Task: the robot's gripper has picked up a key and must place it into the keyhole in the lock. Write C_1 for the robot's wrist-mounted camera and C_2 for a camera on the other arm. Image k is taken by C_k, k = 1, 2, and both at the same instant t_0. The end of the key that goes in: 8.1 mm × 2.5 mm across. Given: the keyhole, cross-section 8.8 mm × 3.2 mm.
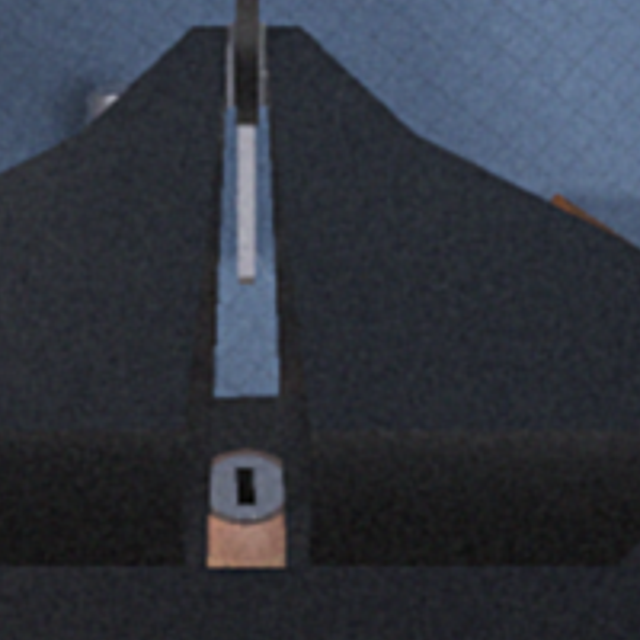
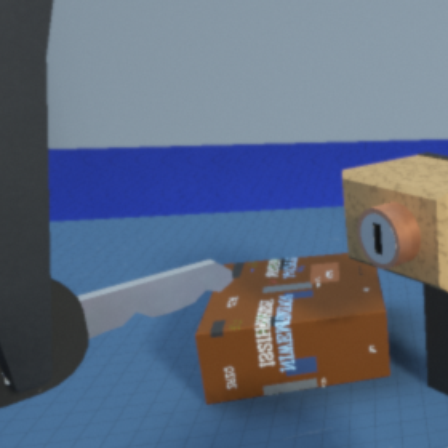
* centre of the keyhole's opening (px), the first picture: (245, 485)
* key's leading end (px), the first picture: (246, 279)
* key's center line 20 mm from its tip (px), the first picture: (246, 162)
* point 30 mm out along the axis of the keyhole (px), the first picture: (245, 329)
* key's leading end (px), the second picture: (229, 274)
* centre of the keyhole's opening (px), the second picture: (377, 238)
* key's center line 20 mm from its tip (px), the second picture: (127, 304)
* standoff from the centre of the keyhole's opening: 40.6 mm
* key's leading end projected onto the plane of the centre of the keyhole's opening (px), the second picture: (377, 229)
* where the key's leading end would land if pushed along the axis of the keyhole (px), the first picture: (245, 498)
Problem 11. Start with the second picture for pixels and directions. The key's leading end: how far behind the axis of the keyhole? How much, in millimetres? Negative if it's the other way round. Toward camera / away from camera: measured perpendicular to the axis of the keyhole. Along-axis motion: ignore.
-1.1
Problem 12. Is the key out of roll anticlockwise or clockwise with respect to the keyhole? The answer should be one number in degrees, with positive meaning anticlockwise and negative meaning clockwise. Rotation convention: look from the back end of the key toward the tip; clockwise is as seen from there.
-2
